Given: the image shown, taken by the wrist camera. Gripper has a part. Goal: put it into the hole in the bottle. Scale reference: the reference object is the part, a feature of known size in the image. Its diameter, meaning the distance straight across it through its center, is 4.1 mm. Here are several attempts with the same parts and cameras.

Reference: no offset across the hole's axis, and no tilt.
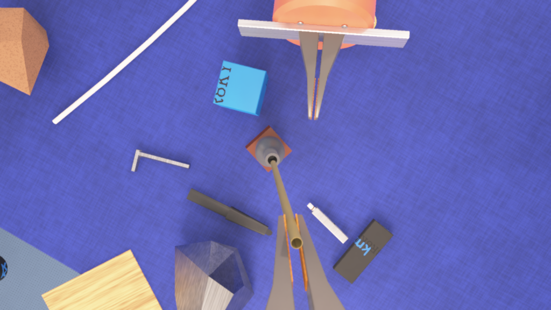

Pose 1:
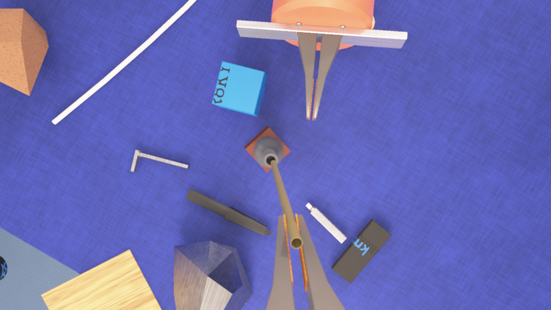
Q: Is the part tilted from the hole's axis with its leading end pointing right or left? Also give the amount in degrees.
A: 0 degrees
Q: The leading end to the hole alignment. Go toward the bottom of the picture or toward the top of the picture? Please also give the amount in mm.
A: down, 0.6 mm
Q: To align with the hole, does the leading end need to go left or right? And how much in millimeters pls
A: left, 1.2 mm
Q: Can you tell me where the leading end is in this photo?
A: (273, 162)
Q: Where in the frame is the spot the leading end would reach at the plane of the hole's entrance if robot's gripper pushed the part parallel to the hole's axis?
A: (272, 159)

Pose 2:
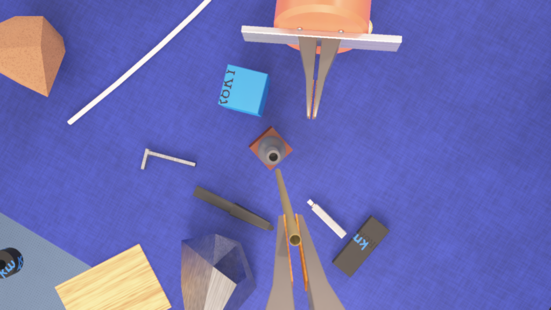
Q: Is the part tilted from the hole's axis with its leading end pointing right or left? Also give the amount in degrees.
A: 0 degrees
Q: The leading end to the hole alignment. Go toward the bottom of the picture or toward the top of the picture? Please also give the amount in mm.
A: up, 6.5 mm
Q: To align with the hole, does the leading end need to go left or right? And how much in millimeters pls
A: left, 2.1 mm
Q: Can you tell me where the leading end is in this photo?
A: (277, 171)
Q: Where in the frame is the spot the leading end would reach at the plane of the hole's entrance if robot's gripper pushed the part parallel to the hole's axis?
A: (275, 164)

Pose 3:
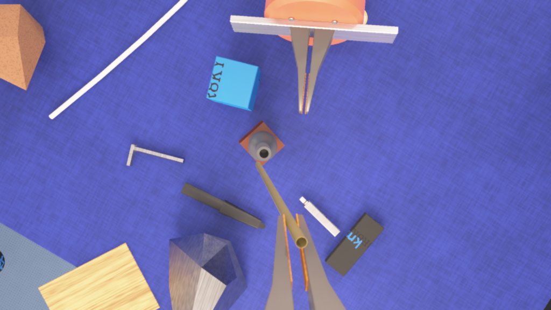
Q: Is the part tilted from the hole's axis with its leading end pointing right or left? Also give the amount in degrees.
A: left, 5 degrees
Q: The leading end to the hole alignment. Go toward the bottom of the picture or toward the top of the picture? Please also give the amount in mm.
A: up, 5.1 mm
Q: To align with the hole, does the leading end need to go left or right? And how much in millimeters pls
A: right, 5.1 mm
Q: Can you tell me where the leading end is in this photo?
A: (257, 164)
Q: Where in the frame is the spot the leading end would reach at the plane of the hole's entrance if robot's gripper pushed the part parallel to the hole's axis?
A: (257, 159)

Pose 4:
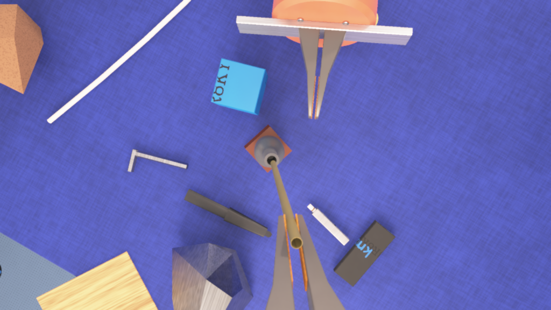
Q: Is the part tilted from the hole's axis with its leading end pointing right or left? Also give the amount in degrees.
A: 0 degrees
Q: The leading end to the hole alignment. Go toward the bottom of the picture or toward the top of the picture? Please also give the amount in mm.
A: up, 1.1 mm
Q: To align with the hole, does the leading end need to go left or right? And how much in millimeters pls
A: left, 0.9 mm
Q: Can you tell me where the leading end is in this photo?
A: (273, 163)
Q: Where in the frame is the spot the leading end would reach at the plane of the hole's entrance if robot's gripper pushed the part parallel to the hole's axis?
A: (272, 161)
